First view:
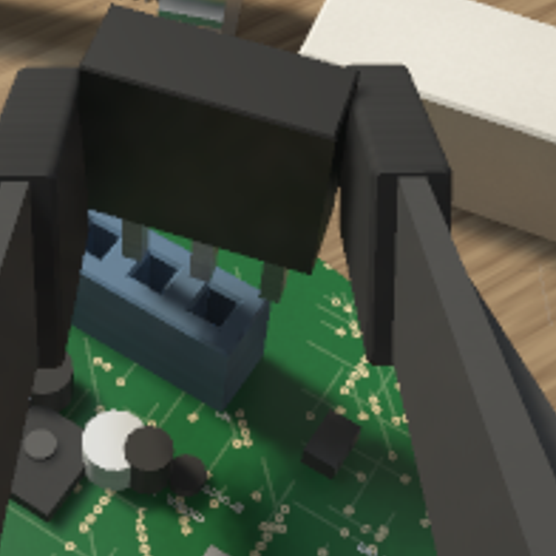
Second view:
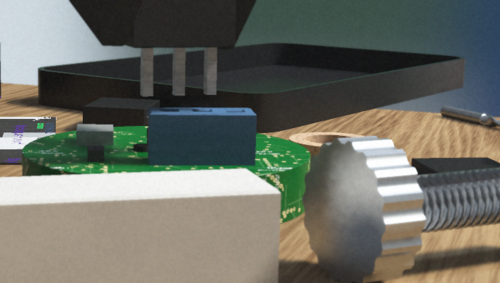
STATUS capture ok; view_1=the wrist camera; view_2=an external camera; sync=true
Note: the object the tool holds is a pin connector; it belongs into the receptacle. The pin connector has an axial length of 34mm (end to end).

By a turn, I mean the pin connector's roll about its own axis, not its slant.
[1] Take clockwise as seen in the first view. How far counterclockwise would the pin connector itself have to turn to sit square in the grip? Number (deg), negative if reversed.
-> 18
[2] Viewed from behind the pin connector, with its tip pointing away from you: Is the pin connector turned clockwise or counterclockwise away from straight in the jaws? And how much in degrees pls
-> Clockwise, 18 deg
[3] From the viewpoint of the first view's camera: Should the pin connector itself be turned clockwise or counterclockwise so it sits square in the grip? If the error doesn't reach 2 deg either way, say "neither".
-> Counterclockwise
